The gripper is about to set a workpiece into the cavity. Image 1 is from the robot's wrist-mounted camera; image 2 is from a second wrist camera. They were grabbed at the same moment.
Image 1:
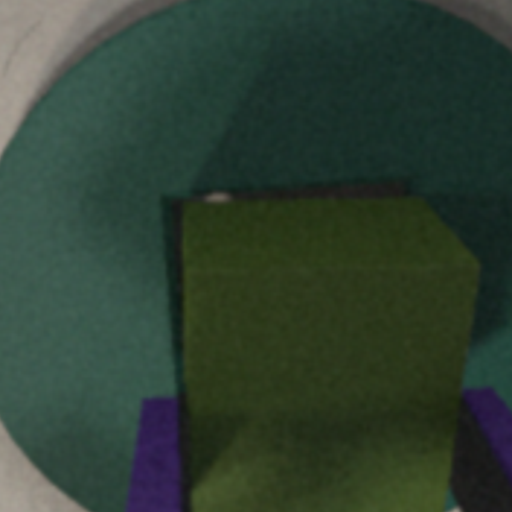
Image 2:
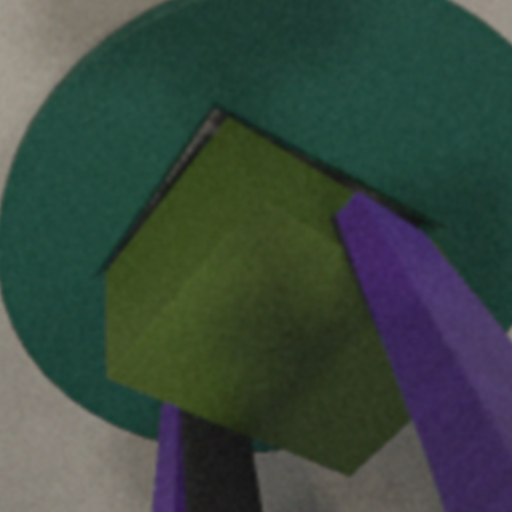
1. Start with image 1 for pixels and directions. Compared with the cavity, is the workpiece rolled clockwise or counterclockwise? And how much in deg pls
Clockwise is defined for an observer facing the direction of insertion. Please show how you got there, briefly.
Across its leading end, its midline runs from (184, 341) to (405, 336)
Matched to the cavity, that would run from (185, 347) to (406, 331)
So it's rolled about 3° clockwise
Final answer: clockwise, 3°
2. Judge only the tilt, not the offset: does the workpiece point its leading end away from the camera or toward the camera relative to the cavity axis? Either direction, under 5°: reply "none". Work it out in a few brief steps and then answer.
If it were straight, the workpiece would be seen about 32° from end-on
It's seen about 32° from end-on
Its tail end leans 32 - 32 = 0°
Final answer: none
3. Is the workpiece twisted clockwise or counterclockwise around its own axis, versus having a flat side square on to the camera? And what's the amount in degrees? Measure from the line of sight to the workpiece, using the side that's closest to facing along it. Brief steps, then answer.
Across its leading end, its midline runs from (184, 341) to (405, 336)
Square to the camera, that would run from (190, 369) to (403, 307)
So it's rolled about 17° clockwise
Final answer: clockwise, 17°
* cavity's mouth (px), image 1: (295, 335)
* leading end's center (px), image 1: (296, 339)
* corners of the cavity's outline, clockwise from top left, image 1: (171, 201), (414, 185), (401, 449), (191, 466)
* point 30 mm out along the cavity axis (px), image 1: (323, 428)
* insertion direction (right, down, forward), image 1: [-0.05, -0.37, 0.93]
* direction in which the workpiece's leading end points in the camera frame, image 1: [-0.05, -0.37, 0.93]
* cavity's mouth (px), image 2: (273, 254)
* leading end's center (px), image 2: (274, 258)
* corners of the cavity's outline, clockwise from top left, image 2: (216, 113), (440, 231), (319, 366), (102, 278)
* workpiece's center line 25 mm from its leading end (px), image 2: (303, 339)
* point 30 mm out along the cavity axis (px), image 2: (309, 354)
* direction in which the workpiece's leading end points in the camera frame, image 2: [-0.11, -0.46, 0.88]
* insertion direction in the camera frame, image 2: [-0.11, -0.46, 0.88]
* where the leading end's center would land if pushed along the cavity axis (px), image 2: (273, 254)
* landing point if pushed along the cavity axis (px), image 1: (295, 335)
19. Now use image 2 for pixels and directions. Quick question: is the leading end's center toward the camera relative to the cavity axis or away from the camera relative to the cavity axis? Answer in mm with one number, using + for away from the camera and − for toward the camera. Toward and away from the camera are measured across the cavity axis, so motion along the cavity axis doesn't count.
-0.1
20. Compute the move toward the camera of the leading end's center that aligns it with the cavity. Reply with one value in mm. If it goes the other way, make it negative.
-0.1
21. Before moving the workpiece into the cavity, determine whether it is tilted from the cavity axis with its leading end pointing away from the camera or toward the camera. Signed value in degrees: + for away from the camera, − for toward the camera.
0
